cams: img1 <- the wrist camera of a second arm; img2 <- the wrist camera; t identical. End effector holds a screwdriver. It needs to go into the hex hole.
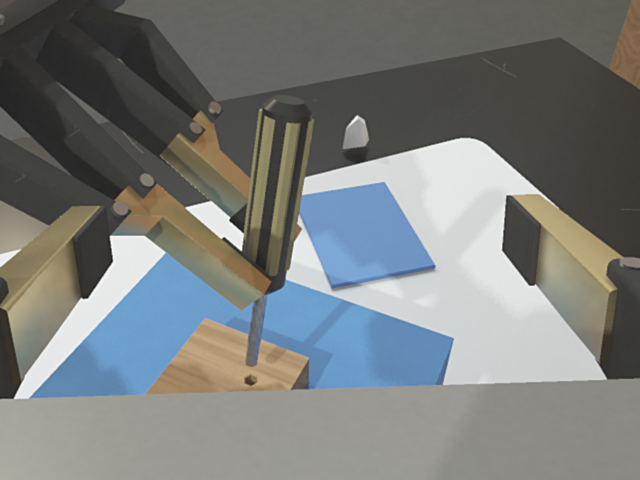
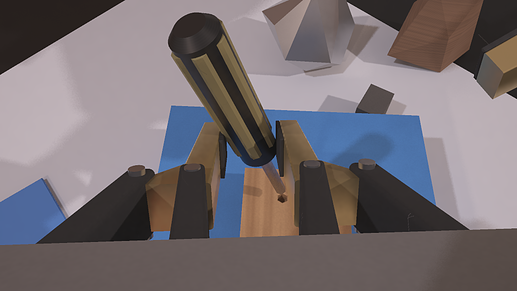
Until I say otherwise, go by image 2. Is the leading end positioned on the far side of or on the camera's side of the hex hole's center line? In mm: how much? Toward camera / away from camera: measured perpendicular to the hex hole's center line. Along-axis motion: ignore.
0.3 mm to the camera's side
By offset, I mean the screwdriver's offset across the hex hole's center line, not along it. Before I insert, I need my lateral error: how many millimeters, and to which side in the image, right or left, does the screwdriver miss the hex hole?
1.0 mm, left
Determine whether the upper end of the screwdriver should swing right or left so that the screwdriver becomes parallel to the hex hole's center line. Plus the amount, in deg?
17° right
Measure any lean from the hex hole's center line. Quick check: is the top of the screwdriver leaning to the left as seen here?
Yes.
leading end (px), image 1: (250, 363)
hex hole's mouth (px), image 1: (250, 379)
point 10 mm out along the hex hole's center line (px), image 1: (249, 363)
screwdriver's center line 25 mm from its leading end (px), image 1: (258, 308)
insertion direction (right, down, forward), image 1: [-0.03, 0.75, 0.66]
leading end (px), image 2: (281, 190)
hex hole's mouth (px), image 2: (282, 197)
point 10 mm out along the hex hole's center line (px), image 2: (283, 188)
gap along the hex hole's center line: 8.6 mm
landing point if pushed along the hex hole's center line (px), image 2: (280, 197)
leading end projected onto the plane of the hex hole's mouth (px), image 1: (251, 377)
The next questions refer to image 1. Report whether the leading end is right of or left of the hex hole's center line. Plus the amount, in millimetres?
0.4 mm right
